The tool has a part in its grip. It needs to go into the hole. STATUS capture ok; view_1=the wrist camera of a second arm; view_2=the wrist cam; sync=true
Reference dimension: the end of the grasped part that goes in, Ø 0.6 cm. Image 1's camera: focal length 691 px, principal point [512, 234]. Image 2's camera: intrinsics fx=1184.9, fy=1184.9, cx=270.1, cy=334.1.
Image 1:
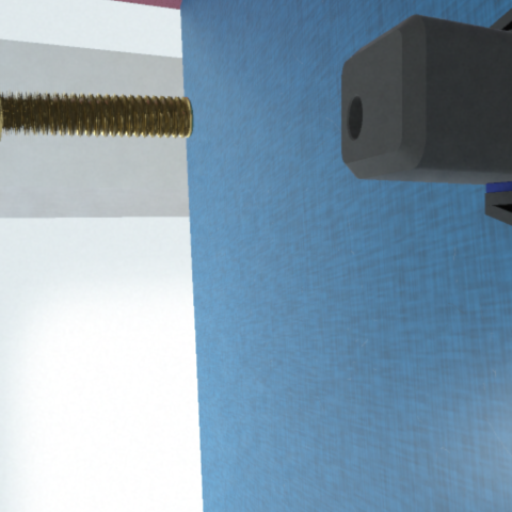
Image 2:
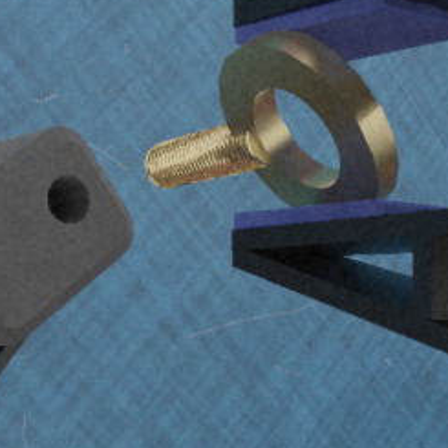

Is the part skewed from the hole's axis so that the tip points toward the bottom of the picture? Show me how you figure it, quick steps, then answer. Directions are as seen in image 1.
Tip at [188, 117]
10 mm back along its center line: [108, 115]
If it were straight, that would be at [107, 110]
The difference has a component of 4.6 px toward the bottom of the picture
At about 7.51 px/mm, that's 4.6 / 7.51 = 0.6 mm
Its tail end leans asin(0.6 / 10) = 3° that way, so its tip points toward the top of the picture
=> No

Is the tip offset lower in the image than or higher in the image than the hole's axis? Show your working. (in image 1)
Tip at [188, 117], hole at [354, 117]
Gap along the axis ≈ 24.0 mm
Pushed straight in, it lands at [351, 130]
Its miss has a component of 13.7 px toward the bottom of the picture
Scale that way ≈ 6.29 px/mm
Offset = 13.7 / 6.29 = 2.2 mm
=> Lower

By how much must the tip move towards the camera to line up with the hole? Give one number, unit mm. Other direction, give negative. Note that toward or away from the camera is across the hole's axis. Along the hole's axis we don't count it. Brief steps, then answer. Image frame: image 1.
Image 1: tip at [188, 117], hole at [354, 117]
Image 2: tip at [164, 165], hole at [69, 200]
Let g be the gap along the axis, d the offset away from image 1's camera, and s the offset downward in image 1
s ≈ 2.2 mm
In image 1 it looks 23.0 mm out along the axis: 0.94 g + 0.33 d = 23.0
In image 2 it looks 12.6 mm out along the axis: 0.5 g + 0.83 d - 0.24 s = 12.6
Solving: g = 24.0 mm, d = 1.4 mm
=> 1.4

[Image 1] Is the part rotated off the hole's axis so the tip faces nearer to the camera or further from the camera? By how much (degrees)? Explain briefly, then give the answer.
If it were straight, the part would be seen about 83° from end-on
It's seen about 77° from end-on
Its tail end leans 83 - 77 = 6° nearer to the camera, so its tip points further from the camera
=> Further, 6°
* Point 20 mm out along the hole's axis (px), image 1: [220, 104]
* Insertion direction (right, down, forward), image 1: [0.84, 0.00, 0.54]
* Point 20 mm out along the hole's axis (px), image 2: [146, 188]
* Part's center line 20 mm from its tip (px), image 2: [245, 145]
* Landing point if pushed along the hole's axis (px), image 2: [70, 182]

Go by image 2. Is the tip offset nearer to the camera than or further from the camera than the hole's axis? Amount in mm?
Further, 0.7 mm
